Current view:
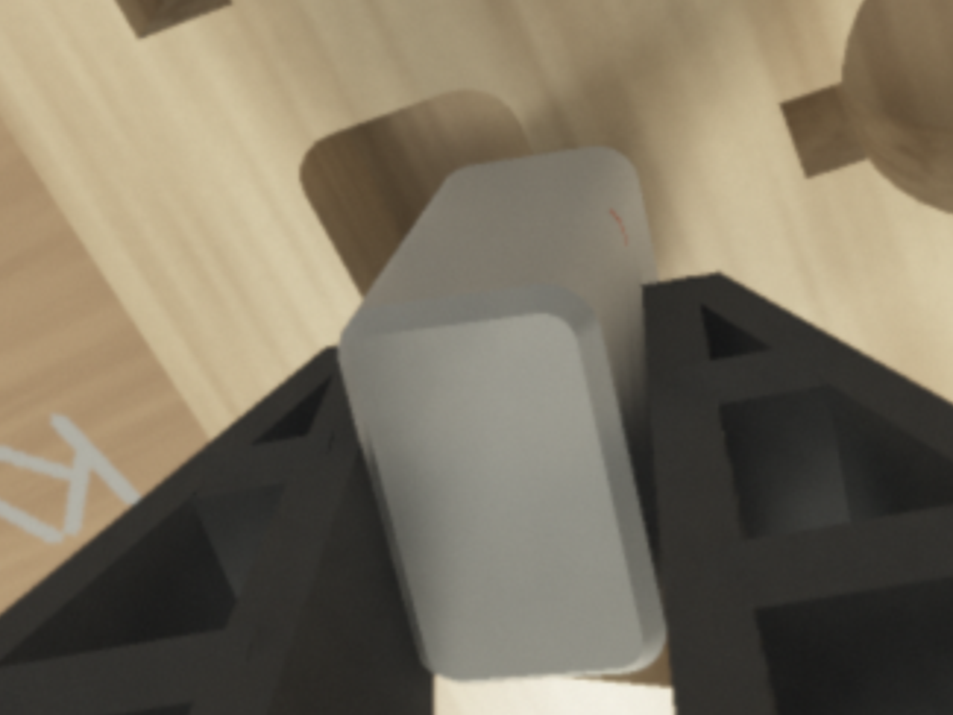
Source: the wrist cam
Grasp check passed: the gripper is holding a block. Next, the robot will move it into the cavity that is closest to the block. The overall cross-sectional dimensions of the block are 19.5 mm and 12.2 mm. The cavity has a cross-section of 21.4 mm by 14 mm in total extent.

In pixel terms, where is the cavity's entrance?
(458, 254)

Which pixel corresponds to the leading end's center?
(565, 302)

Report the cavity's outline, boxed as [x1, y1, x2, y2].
[280, 74, 623, 412]

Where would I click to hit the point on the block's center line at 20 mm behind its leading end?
(506, 483)

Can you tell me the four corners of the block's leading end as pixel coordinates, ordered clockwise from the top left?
(453, 179), (619, 153), (675, 423), (515, 441)

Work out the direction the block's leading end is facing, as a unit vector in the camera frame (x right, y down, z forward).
[0.16, -0.23, 0.96]

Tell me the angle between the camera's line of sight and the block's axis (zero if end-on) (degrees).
25.6°

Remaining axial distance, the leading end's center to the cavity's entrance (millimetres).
3 mm

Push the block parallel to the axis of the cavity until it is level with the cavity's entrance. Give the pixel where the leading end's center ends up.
(564, 277)

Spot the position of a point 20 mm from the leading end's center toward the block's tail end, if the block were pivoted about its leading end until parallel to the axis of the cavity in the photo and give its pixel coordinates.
(573, 559)

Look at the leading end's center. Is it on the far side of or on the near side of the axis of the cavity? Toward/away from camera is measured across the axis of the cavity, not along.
Far side

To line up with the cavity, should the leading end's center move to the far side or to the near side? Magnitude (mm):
Near side, 1 mm

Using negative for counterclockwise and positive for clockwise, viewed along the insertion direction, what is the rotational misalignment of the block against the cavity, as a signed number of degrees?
+8.5°

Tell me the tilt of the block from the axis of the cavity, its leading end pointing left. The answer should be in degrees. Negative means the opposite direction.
-9.5

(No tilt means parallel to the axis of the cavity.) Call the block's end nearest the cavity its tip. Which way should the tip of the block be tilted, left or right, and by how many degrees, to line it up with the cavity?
Left, 9.5 degrees

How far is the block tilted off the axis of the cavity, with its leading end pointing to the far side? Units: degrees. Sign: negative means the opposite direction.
11.5

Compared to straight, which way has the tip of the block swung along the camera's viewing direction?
Away from the camera
